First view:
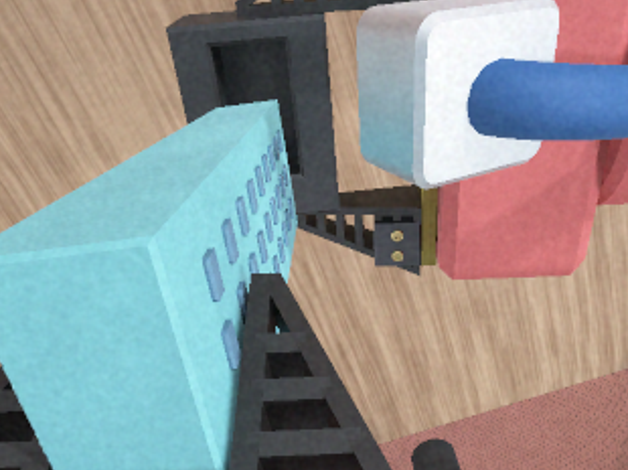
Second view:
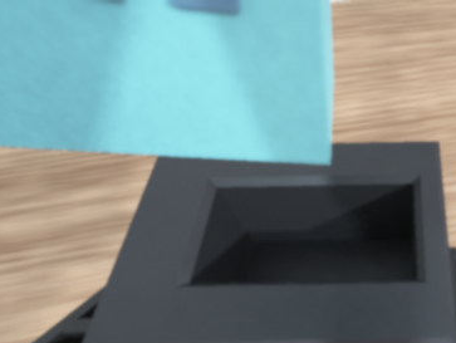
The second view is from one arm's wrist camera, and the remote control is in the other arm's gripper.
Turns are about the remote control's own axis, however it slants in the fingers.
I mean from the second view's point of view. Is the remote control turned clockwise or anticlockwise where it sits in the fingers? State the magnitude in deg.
5.1° anticlockwise

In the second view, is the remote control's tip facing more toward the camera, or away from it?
away

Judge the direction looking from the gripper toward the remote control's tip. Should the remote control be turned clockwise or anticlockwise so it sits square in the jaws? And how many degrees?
5.1° clockwise
